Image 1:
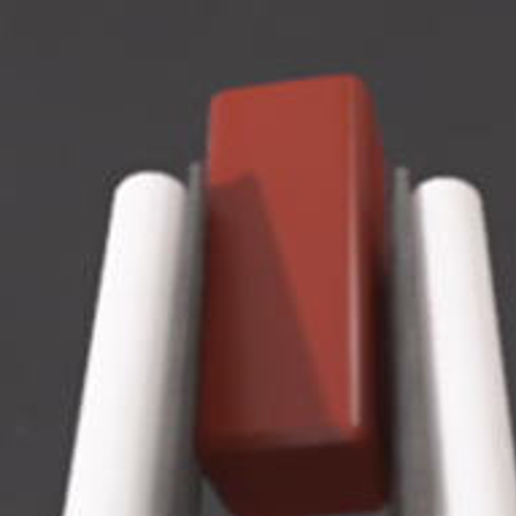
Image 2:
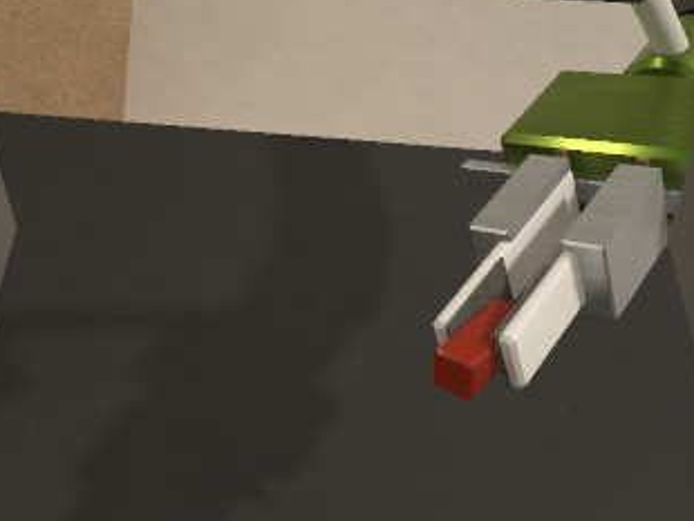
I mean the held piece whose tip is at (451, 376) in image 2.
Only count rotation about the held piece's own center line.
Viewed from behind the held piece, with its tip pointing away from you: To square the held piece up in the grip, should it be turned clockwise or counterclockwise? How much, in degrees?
clockwise, 12°
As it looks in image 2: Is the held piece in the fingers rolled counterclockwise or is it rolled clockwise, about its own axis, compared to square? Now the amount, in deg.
clockwise, 12°
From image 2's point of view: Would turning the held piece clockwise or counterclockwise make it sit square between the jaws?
counterclockwise
